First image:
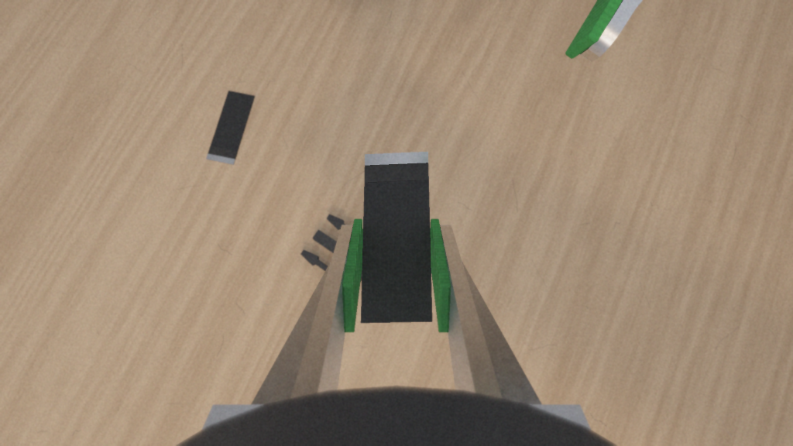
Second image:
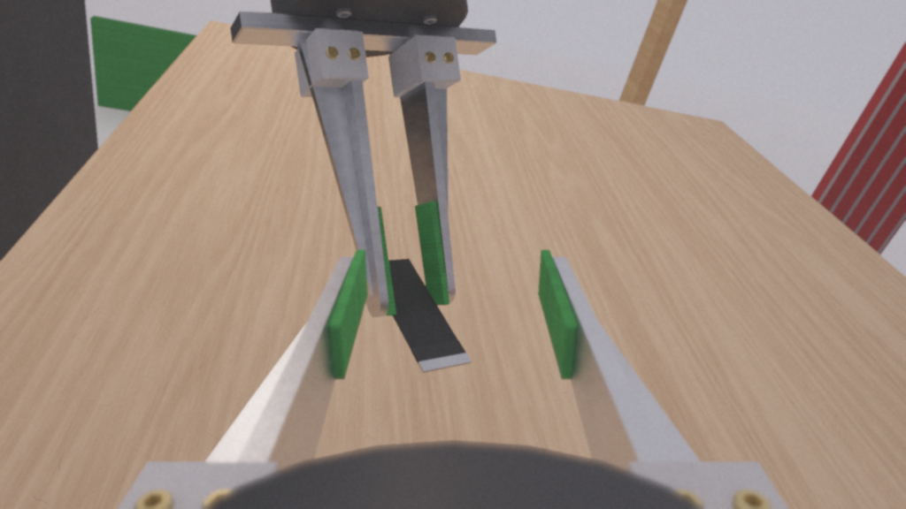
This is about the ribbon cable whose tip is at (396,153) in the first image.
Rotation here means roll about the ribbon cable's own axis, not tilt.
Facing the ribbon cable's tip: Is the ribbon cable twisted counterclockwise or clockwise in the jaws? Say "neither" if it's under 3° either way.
clockwise
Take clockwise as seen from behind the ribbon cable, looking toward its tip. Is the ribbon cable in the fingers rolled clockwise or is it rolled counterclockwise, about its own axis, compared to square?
counterclockwise
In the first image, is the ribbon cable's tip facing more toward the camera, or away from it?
away
